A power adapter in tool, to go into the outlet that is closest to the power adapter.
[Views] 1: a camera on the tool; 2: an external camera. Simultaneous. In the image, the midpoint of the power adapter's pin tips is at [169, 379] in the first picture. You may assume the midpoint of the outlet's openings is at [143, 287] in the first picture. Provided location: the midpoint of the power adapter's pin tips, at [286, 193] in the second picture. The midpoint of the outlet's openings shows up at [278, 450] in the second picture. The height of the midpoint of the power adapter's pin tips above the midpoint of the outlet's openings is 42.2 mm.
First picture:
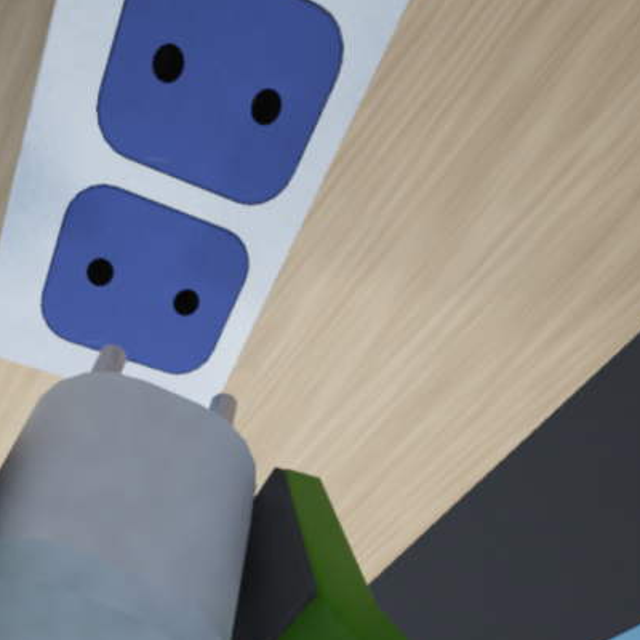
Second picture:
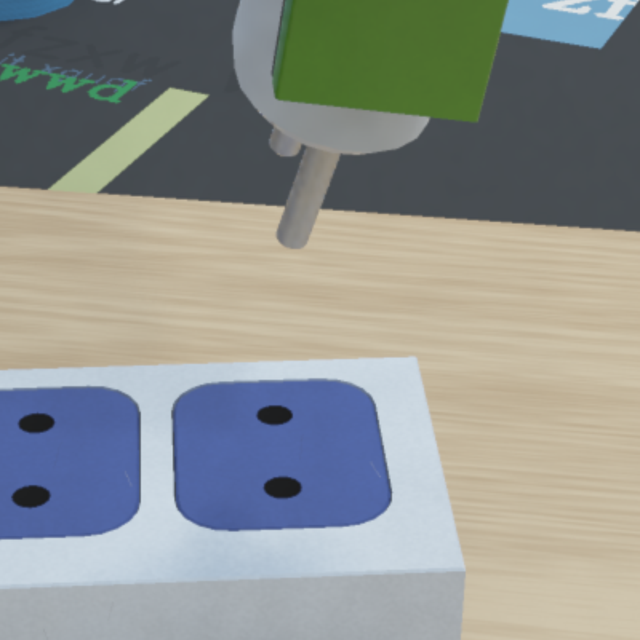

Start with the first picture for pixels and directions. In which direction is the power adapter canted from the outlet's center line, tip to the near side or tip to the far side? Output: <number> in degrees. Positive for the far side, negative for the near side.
-3
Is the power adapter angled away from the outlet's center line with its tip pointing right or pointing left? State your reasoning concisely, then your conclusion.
Tip at [169, 379]
50 mm back along its center line: [82, 626]
If it were straight, that would be at [230, 586]
The difference has a component of 157.9 px left
At about 9.4 px/mm, that's 157.9 / 9.4 = 16.8 mm
Its tail end leans asin(16.8 / 50) = 20° that way, so its tip points right
=> right
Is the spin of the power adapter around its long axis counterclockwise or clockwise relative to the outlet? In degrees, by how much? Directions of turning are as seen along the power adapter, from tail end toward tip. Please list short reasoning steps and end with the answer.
Across its tip, its midline runs from [101, 350] to [236, 407]
Matched to the outlet, that would run from [102, 349] to [235, 409]
So it's rolled about 1° counterclockwise
=> 1° counterclockwise
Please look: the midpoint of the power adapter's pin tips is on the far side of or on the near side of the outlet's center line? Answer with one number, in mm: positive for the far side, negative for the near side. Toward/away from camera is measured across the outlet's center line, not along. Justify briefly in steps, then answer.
The first picture: tip at [169, 379], outlet at [143, 287]
The second picture: tip at [286, 193], outlet at [278, 450]
Let g be the gap along the axis, d the offset away from the first picture's camera, and s the offset to the right in the first picture
s ≈ -0.3 mm
In the first picture it looks 14.1 mm out along the axis: 0.31 g + 0.95 d = 14.1
In the second picture it looks 35.0 mm out along the axis: 0.82 g + 0.38 d + 0.42 s = 35.0
Solving: g = 42.4 mm, d = 1.0 mm
=> 1.0
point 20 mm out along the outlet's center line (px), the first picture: [154, 322]
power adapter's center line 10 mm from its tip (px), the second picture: [306, 137]
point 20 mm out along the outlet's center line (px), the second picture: [278, 335]
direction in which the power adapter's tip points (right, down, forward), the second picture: [-0.26, 0.64, 0.72]
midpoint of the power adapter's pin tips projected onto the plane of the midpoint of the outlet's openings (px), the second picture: [285, 448]
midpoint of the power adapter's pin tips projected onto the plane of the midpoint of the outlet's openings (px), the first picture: [144, 293]
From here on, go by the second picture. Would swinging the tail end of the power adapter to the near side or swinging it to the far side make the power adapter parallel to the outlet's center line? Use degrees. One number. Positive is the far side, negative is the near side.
13
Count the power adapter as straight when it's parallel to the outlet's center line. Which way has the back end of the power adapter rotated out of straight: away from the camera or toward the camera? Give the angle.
Toward the camera, 13°
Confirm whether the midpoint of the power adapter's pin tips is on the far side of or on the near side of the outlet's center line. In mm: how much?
0.6 mm to the far side
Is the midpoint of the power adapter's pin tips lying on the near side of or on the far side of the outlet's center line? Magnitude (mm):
0.6 mm to the far side
